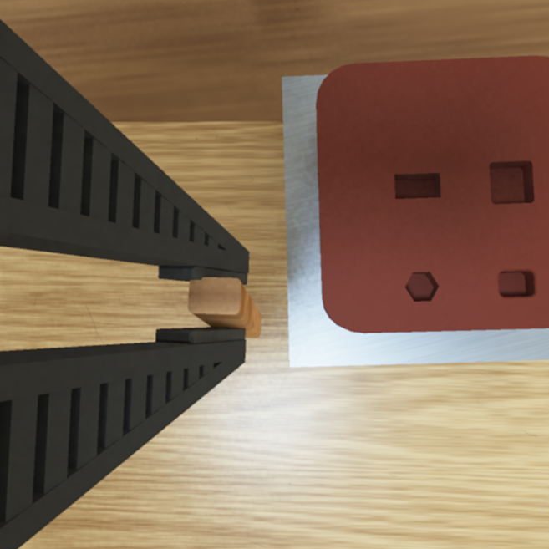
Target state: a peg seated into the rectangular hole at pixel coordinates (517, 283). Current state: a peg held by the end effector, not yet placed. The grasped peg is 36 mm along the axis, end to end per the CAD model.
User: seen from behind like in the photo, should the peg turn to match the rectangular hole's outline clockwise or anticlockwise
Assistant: anticlockwise
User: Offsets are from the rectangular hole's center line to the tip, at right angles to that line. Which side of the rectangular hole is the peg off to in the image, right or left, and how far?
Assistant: Left, 68.8 mm
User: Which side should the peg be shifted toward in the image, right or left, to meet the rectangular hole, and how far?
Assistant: Right, 68.8 mm
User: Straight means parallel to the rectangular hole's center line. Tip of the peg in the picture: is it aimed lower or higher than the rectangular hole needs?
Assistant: lower
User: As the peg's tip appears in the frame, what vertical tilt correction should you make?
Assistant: Tip tilted up
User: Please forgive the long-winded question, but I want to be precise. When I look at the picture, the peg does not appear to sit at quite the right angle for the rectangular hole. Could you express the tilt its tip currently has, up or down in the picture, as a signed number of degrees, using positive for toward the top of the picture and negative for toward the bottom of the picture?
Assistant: -8°
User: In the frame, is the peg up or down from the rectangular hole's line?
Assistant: It's down from the line in the frame.
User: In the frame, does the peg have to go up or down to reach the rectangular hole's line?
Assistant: It has to go up in the frame.
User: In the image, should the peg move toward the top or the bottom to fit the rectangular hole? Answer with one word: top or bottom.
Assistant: top
